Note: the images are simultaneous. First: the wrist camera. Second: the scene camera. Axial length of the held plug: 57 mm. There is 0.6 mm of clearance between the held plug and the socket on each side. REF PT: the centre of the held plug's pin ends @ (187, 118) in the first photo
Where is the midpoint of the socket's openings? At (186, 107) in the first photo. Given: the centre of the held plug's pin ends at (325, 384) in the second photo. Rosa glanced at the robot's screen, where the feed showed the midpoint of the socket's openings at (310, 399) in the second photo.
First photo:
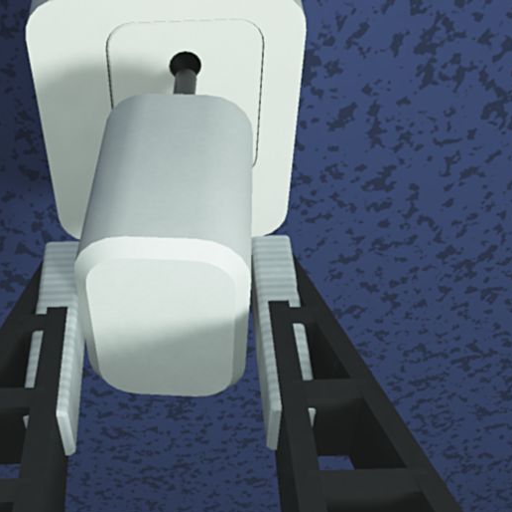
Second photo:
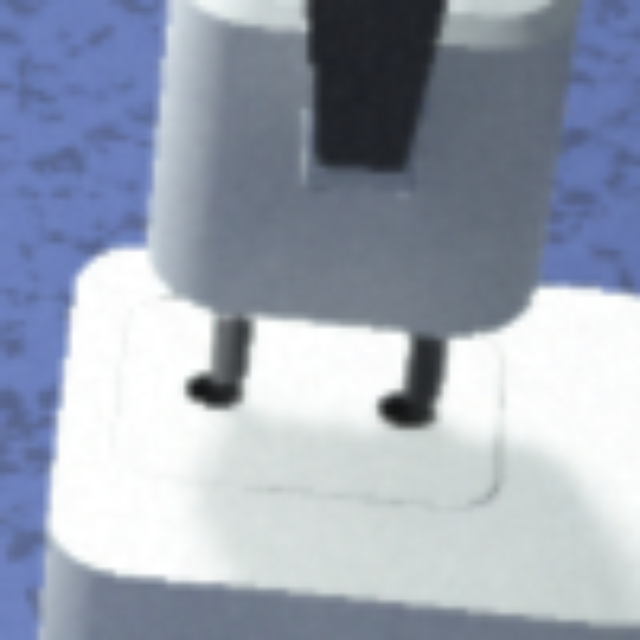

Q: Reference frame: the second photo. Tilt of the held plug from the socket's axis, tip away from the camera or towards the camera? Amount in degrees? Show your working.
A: If it were straight, the held plug would be seen about 53° from end-on
It's seen about 48° from end-on
Its back end leans 53 - 48 = 5° towards the camera, so its tip points away from the camera
Answer: 5 degrees away
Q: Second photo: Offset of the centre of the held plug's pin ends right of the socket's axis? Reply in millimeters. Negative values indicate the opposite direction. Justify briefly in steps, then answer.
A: Tip at (325, 384), socket at (310, 399)
Gap along the axis ≈ 2.0 mm
Pushed straight in, it lands at (323, 400)
Its miss has a component of 13.2 px right
Scale that way ≈ 10.22 px/mm
Offset = 13.2 / 10.22 = 1.3 mm
Answer: 1.3
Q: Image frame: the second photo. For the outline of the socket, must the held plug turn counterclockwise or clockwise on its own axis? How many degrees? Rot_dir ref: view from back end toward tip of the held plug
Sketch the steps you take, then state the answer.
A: Across its tip, its midline runs from (207, 372) to (443, 396)
Matched to the socket, that would run from (207, 372) to (443, 396)
So it's rolled about 0°
Answer: 0 degrees
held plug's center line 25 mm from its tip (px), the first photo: (178, 199)
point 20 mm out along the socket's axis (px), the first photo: (188, 169)
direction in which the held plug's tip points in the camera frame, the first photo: [0.08, -0.74, 0.66]
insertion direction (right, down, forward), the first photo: [-0.01, -0.74, 0.67]
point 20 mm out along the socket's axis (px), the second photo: (329, 235)
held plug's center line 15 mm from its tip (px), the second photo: (339, 270)
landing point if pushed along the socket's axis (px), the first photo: (186, 112)
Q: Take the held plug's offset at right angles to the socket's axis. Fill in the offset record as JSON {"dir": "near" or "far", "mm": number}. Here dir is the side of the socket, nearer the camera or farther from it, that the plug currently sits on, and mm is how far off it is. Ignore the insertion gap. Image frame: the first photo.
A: {"dir": "far", "mm": 1.3}
